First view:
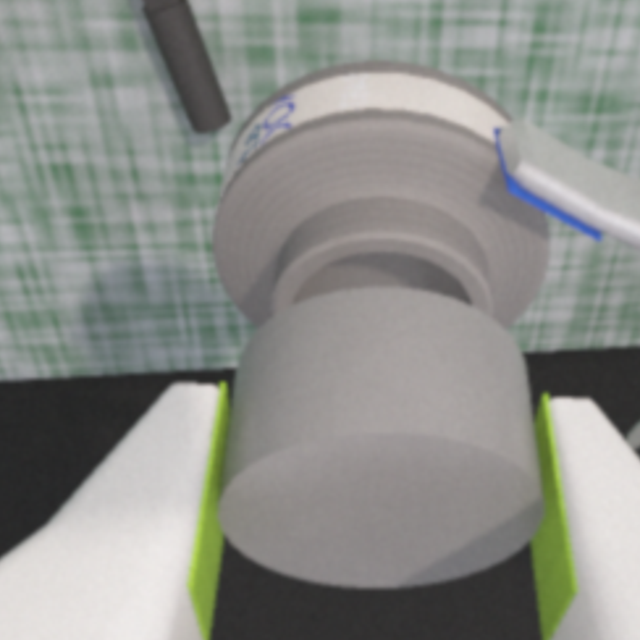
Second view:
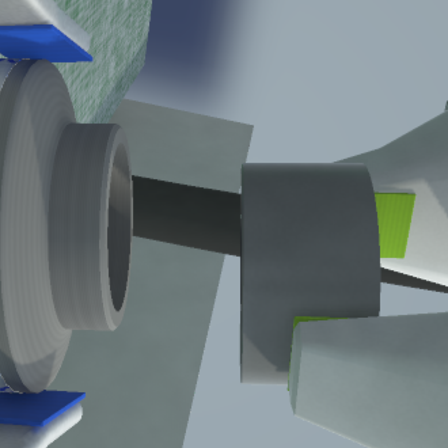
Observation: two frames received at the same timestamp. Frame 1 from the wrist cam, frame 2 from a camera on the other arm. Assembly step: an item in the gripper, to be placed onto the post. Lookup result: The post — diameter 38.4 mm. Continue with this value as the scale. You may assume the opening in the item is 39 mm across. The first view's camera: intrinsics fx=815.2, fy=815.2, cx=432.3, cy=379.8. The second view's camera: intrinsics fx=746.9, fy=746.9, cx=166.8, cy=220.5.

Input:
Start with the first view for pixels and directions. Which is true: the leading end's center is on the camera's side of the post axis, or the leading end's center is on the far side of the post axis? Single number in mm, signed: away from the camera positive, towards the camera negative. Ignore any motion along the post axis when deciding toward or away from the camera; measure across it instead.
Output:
-10.1
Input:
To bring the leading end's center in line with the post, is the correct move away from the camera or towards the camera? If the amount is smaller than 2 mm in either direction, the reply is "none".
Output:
Away
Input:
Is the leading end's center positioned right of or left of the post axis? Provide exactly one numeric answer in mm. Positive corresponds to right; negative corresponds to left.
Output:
-0.1
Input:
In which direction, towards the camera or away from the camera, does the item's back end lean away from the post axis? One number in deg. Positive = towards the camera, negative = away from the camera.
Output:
-1
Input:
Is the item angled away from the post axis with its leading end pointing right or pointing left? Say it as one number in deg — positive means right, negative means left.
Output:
0
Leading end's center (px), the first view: [382, 385]
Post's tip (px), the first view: [383, 318]
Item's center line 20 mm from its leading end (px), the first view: [383, 506]
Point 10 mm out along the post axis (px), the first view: [383, 363]
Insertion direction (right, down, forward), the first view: [-0.04, -0.78, 0.62]
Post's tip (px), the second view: [120, 227]
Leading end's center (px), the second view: [240, 272]
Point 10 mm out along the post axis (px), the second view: [174, 228]
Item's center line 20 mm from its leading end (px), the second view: [346, 273]
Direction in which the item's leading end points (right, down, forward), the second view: [-1.00, -0.01, 0.09]
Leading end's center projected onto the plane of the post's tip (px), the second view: [123, 269]
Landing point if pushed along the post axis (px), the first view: [382, 276]
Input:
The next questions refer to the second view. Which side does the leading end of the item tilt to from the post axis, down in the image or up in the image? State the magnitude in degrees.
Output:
Down, 1°
